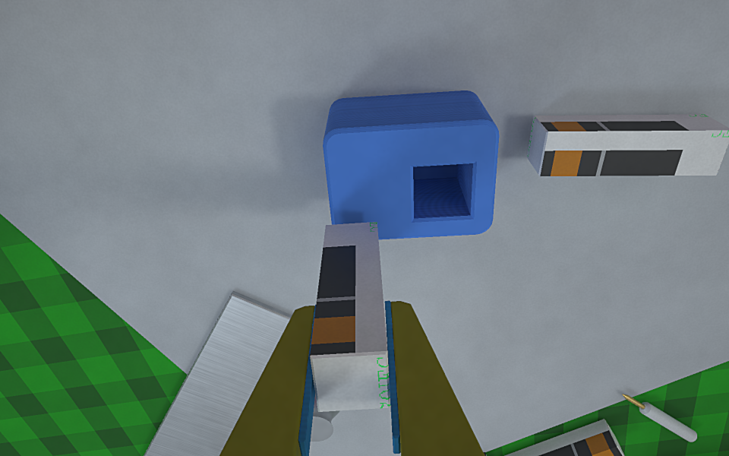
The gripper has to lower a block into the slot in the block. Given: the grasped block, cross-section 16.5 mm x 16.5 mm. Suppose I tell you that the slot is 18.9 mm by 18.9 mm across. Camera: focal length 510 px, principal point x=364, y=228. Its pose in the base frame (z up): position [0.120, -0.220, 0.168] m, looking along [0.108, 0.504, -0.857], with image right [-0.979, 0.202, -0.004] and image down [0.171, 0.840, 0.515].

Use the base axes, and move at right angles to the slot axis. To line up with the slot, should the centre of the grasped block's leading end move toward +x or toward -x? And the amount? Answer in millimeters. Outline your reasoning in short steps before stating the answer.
Move to the right ≈ 30.7 mm, along [-1.00, 0.08, 0.00]
Move away from the viewer ≈ -11.9 mm, along [0.08, 1.00, 0.00]
x: 30.7 × -1.0 + -11.9 × 0.08 = -31.7 mm
So: -x, 31.7 mm
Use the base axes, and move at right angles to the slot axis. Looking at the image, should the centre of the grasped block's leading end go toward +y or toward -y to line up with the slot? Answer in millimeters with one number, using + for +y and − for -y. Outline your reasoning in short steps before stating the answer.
Move to the right ≈ 30.7 mm, along [-1.00, 0.08, 0.00]
Move away from the viewer ≈ -11.9 mm, along [0.08, 1.00, 0.00]
y: 30.7 × 0.08 + -11.9 × 1.0 = -9.4 mm
So: -9.4
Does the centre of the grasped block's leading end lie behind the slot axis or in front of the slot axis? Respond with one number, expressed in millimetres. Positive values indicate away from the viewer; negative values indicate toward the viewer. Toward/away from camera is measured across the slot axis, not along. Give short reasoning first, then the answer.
Tip at x=353, y=245, slot at x=443, y=193
Gap along the axis ≈ 7.0 mm
Pushed straight in, it lands at x=353, y=234
Its miss has a component of 31.4 px away from the viewer
Scale that way ≈ 2.63 px/mm
Offset = 31.4 / 2.63 = 11.9 mm
So: +11.9
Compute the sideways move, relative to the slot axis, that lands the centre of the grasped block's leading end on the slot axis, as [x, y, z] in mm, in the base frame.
[-31.5, -9.4, 0.0]
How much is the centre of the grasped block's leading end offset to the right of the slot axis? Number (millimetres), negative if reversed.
-30.7
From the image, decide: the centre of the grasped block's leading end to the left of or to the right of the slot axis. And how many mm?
Left, 30.7 mm
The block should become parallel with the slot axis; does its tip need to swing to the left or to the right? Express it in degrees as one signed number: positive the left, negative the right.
-1
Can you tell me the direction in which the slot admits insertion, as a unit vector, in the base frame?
[0.00, 0.00, -1.00]
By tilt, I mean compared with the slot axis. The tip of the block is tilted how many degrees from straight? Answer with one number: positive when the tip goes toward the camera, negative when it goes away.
-4°
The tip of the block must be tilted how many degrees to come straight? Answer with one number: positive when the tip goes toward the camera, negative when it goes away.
+4°
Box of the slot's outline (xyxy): [413, 164, 473, 220]
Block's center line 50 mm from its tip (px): x=352, y=346
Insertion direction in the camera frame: [0.00, -0.51, 0.86]
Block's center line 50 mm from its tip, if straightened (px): x=348, y=357
